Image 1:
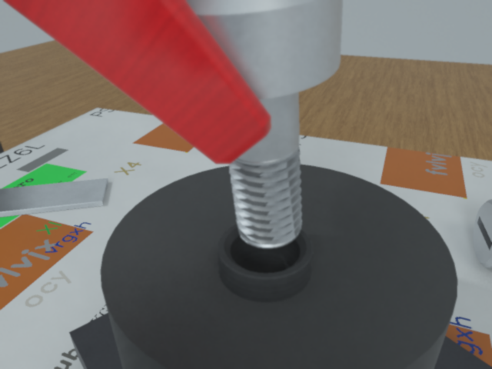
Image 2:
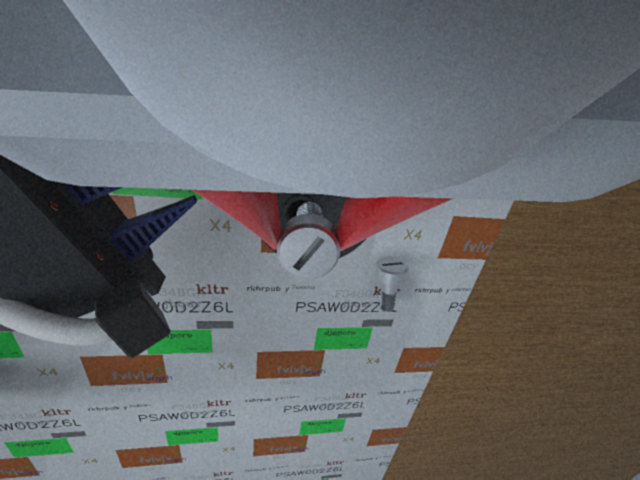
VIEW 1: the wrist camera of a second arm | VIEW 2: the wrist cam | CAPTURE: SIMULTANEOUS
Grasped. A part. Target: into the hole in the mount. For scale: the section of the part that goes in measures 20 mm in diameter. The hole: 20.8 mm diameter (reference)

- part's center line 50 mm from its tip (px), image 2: (308, 240)
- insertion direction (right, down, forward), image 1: [0.01, 0.87, 0.50]
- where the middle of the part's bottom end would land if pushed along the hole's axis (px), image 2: (309, 212)
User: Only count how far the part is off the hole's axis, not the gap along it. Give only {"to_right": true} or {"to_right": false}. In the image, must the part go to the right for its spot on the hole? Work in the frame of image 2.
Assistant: {"to_right": false}
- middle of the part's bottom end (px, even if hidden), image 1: (269, 227)
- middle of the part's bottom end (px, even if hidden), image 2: (309, 213)
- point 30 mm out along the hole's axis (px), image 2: (305, 229)
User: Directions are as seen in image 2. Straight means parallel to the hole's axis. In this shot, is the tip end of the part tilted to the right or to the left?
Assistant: It's tilted to the right.
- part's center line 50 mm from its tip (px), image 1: (256, 69)
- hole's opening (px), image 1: (265, 244)
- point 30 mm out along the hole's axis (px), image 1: (266, 152)
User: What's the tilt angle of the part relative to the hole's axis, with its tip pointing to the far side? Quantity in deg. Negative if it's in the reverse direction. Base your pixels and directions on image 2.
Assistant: 5
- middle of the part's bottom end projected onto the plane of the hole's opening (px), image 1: (269, 230)
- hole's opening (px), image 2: (301, 212)
